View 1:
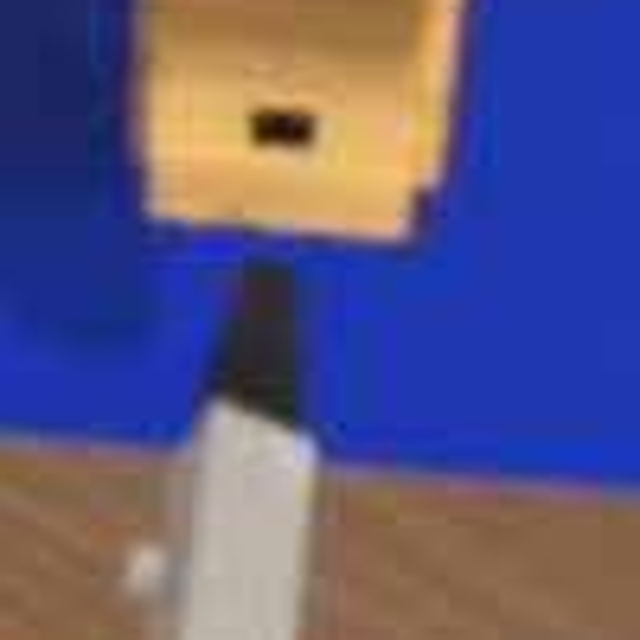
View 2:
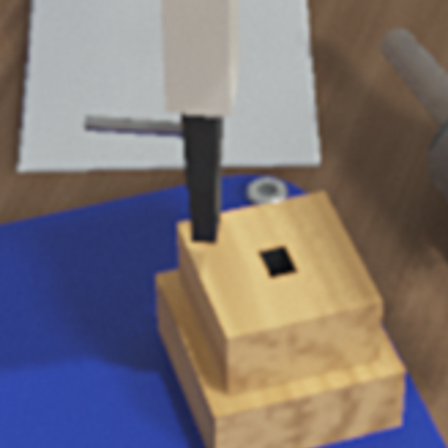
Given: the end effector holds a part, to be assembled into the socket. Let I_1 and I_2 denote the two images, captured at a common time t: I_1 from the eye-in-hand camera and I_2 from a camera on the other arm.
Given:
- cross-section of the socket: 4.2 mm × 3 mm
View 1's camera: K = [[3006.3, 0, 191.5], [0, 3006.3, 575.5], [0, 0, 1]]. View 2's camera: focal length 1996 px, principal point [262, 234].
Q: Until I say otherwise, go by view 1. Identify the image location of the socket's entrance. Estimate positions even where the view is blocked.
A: [282, 128]
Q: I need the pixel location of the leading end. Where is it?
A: [264, 275]
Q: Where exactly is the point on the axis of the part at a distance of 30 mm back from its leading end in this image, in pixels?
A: [223, 605]
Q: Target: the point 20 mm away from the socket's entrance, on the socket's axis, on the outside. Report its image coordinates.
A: [257, 328]
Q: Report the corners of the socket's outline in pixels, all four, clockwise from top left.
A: [251, 106], [317, 112], [314, 150], [249, 145]
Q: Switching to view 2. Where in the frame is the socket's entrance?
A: [277, 261]
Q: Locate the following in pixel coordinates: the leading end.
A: [206, 230]
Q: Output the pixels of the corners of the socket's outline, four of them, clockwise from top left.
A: [256, 251], [285, 244], [299, 272], [270, 279]
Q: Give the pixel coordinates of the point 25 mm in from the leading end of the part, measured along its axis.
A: [200, 20]
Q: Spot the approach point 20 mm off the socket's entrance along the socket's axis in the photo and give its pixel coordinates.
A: [279, 103]
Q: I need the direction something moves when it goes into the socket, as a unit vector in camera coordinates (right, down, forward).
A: [0.00, 0.73, 0.68]
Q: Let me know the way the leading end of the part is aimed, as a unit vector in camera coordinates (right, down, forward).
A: [0.00, 0.73, 0.68]
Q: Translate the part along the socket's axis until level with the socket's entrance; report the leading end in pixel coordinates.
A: [207, 275]
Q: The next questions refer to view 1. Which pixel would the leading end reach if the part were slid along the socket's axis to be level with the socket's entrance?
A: [271, 218]
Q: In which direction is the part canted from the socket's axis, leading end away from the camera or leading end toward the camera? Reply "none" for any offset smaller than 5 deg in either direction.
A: none
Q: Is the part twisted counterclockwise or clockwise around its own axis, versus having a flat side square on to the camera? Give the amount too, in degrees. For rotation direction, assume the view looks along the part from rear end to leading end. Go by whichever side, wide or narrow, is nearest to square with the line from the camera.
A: Hard to tell from this view: probably between 32.0 deg clockwise and 1.0 deg clockwise. I'd look again from closer, or from another side.
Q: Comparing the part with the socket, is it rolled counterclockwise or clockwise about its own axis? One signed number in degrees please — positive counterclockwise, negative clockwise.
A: -24.2
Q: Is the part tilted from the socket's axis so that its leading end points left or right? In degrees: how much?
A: 0.0 deg
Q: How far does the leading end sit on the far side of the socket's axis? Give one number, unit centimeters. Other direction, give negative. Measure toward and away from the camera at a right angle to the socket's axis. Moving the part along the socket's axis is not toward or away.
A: 0.72
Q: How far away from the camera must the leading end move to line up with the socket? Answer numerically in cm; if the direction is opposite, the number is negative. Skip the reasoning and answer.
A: -0.72
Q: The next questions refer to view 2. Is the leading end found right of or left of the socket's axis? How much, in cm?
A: left, 0.69 cm
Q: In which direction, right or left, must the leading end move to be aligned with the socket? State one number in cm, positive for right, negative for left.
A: 0.69
